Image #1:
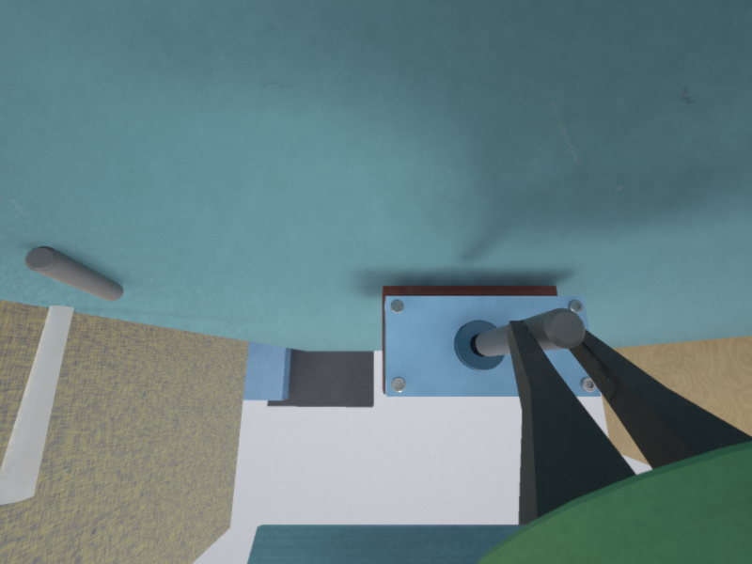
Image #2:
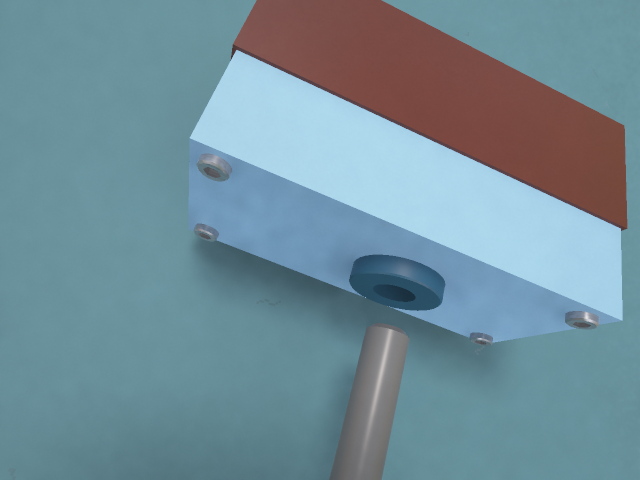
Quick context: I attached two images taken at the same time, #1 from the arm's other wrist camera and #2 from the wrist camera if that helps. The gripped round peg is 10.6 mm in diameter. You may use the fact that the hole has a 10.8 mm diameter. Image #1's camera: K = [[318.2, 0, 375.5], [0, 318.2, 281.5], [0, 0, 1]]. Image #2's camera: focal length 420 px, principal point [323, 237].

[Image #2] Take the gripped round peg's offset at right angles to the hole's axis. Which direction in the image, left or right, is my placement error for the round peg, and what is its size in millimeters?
Right, 1 mm
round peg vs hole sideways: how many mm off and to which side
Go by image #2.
1 mm, right
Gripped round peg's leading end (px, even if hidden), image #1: [486, 344]
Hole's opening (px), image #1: [481, 344]
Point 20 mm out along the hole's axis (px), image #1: [496, 341]
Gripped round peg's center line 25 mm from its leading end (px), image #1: [509, 339]
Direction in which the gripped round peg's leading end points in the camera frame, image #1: [0.00, 0.26, 0.97]
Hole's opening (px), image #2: [393, 293]
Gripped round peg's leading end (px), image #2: [388, 329]
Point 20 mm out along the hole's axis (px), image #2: [376, 372]
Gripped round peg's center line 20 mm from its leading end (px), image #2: [369, 415]
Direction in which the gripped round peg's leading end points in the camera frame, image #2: [0.28, -0.87, 0.42]
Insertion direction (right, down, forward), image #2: [0.28, -0.87, 0.42]
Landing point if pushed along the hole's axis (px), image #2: [396, 293]
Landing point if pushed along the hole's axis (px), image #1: [480, 345]
